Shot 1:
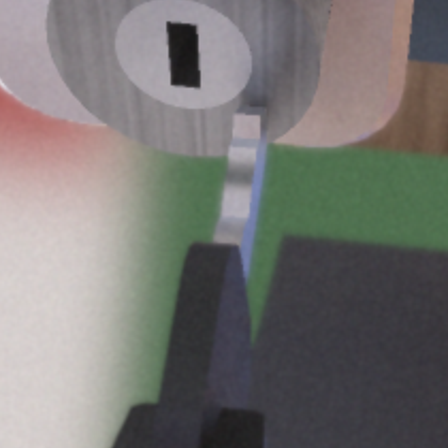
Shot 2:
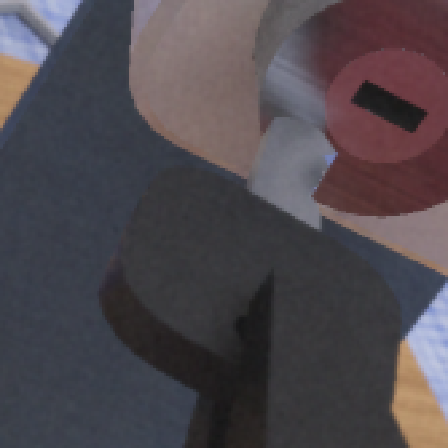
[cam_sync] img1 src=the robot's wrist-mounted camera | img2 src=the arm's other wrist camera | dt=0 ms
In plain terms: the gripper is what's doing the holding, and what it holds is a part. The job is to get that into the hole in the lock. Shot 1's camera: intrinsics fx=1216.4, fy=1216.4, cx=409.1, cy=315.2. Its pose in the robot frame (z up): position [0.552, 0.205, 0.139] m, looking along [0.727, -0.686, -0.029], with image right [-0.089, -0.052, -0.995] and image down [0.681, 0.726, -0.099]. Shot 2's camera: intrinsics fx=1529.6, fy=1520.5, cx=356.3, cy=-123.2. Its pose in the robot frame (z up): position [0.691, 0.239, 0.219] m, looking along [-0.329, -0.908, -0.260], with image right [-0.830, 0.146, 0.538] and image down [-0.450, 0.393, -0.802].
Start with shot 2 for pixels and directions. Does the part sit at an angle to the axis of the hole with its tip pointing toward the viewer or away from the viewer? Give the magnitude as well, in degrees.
Away, 8°

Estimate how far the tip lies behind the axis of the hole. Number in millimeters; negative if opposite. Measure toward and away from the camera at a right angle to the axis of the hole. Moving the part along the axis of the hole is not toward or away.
1.1

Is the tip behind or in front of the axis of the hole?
Behind

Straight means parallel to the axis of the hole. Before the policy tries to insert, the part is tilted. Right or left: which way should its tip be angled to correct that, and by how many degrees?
Left, 9 degrees

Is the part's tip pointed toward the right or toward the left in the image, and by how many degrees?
Toward the right, 9°

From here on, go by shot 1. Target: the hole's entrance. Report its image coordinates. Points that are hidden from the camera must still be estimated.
[184, 55]

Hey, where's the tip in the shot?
[253, 113]

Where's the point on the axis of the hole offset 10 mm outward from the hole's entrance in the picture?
[165, 121]

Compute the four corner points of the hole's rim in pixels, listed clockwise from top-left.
[166, 21], [197, 24], [201, 88], [171, 85]

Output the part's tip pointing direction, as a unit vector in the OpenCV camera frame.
[0.07, -0.88, 0.47]

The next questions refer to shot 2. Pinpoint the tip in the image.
[303, 133]

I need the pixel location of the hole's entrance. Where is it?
[389, 106]

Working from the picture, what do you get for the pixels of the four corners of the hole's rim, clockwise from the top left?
[365, 79], [428, 112], [412, 133], [349, 101]

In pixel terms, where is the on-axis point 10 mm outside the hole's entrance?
[401, 158]

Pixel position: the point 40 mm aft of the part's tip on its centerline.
[245, 349]

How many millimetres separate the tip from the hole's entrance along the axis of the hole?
0.4 mm

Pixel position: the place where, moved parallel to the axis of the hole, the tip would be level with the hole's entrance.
[303, 131]

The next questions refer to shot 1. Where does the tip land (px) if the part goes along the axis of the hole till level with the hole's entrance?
[254, 110]

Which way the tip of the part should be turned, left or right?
It should be turned to the right.

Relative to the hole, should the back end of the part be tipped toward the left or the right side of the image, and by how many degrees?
Toward the left side, 3 degrees
